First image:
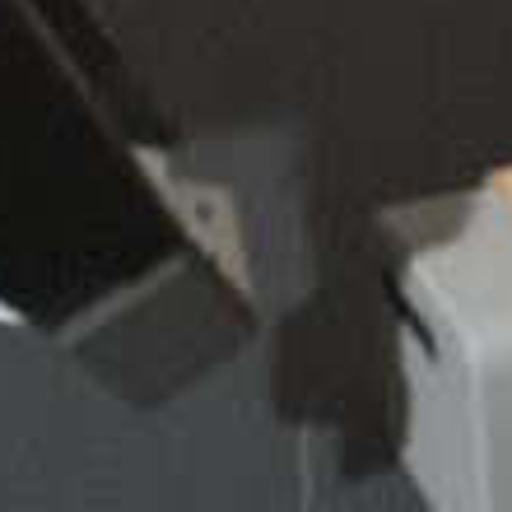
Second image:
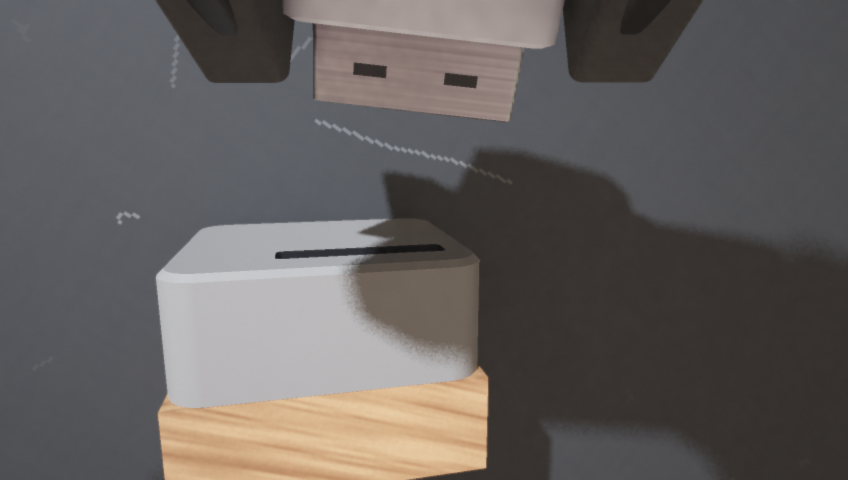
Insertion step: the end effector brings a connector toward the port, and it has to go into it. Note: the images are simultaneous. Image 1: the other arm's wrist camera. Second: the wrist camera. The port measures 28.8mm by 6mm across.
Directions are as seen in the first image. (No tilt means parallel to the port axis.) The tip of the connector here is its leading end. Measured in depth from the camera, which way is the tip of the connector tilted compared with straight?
Away from the camera
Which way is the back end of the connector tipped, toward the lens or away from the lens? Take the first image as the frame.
Toward the lens
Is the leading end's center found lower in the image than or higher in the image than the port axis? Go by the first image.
Higher
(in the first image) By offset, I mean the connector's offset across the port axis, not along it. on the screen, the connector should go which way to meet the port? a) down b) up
a
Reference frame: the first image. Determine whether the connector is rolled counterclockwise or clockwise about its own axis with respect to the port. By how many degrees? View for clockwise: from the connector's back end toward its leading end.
Clockwise, 14°
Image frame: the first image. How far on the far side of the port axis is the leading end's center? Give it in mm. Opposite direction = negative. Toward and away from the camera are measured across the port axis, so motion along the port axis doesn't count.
1
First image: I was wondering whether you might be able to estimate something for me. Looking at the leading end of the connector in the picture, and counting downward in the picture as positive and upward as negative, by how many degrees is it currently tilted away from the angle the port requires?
+20°
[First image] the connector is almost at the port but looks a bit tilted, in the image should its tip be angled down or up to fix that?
its tip should be angled up.
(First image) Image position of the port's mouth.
(406, 310)
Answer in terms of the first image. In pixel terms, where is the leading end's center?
(236, 257)
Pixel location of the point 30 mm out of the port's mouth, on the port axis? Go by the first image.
(215, 351)
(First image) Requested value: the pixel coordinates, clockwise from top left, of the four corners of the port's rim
(378, 255), (435, 334), (437, 370), (381, 288)
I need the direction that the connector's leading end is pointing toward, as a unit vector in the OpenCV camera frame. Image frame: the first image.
[0.92, 0.14, 0.37]
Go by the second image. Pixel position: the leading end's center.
(412, 106)
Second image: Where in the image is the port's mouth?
(361, 251)
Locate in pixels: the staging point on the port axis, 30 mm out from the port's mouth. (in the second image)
(357, 69)
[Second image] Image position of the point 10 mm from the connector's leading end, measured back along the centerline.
(419, 35)
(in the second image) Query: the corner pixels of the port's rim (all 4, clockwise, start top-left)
(275, 251), (438, 243), (447, 250), (274, 259)
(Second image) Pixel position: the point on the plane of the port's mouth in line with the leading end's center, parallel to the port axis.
(413, 264)
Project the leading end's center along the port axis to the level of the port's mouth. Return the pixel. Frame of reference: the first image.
(388, 226)
